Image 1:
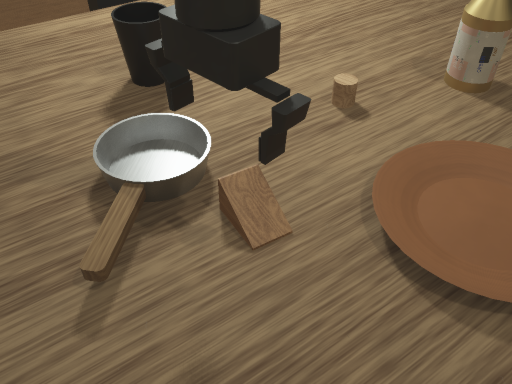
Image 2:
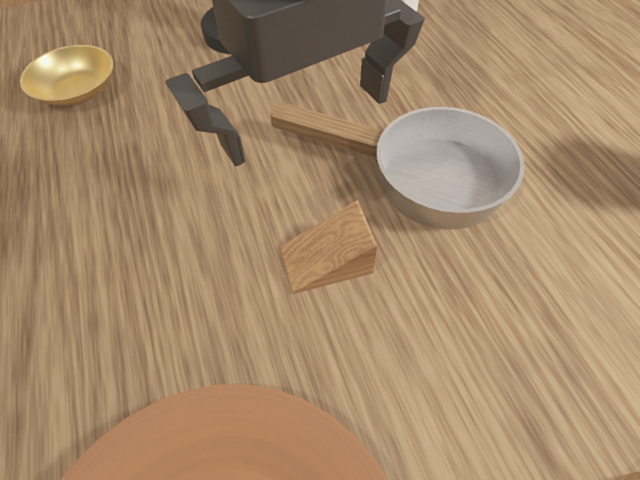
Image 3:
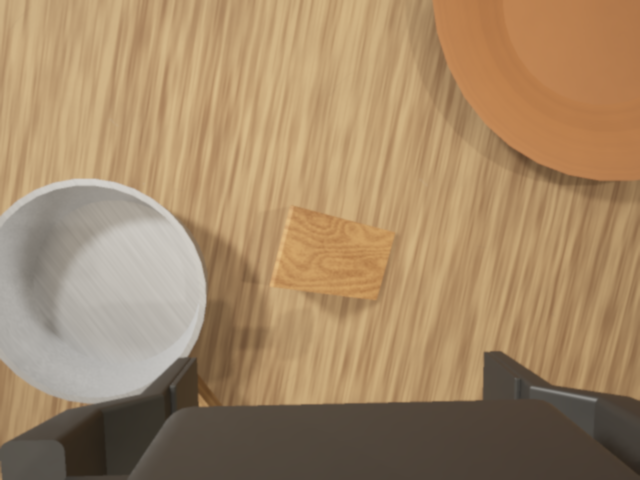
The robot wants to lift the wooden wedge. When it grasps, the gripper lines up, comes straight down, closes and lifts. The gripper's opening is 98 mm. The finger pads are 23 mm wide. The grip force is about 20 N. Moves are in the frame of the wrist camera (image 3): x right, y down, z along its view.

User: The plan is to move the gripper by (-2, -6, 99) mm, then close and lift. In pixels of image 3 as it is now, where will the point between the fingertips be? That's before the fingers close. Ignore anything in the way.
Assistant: (329, 314)

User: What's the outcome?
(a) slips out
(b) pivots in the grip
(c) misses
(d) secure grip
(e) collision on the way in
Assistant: c

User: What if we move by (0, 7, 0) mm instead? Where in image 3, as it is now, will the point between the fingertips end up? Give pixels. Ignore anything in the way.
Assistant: (341, 405)

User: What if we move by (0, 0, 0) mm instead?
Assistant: (341, 385)

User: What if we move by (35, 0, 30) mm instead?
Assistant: (420, 360)

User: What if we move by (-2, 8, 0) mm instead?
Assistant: (334, 409)
